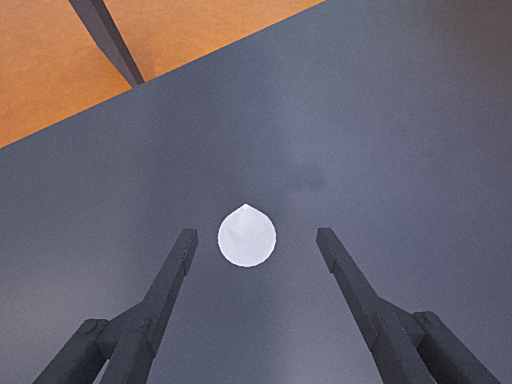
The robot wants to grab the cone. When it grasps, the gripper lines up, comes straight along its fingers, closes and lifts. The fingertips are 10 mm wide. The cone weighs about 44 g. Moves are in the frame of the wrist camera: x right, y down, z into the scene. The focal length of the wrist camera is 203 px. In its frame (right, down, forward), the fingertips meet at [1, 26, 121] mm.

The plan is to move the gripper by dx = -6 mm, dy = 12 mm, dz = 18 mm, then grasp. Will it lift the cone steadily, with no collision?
No.
